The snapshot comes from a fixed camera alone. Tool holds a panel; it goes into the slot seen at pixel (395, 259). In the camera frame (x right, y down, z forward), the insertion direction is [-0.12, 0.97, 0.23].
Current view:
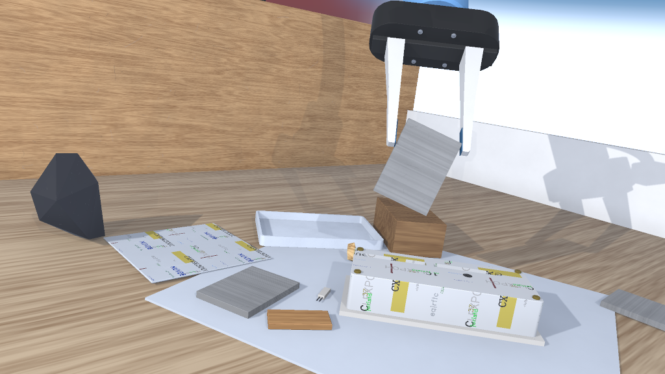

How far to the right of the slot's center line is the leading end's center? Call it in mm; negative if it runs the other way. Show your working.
Leading end at (399, 203), slot at (395, 259)
Gap along the axis ≈ 47.6 mm
Pushed straight in, it lands at (392, 250)
Its miss has a component of 4.1 px to the left
Scale that way ≈ 1.07 px/mm
Offset = 4.1 / 1.07 = 3.8 mm
=> -3.8
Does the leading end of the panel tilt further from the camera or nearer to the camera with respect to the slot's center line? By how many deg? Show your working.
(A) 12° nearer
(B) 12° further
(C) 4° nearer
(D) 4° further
If it were straight, the panel would be seen about 76° from end-on
It's seen about 88° from end-on
Its rear end leans 88 - 76 = 12° further from the camera, so its leading end points nearer to the camera
=> A
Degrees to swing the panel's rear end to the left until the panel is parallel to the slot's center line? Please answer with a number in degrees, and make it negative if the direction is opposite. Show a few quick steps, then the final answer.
Leading end at (399, 203)
50 mm back along its center line: (423, 155)
If it were straight, that would be at (407, 150)
The difference has a component of 16.3 px to the right
At about 1.09 px/mm, that's 16.3 / 1.09 = 15.0 mm
Its rear end leans asin(15.0 / 50) = 17° that way, so its leading end points to the left
=> 17
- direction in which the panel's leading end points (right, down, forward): [-0.43, 0.90, 0.07]
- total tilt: 21°
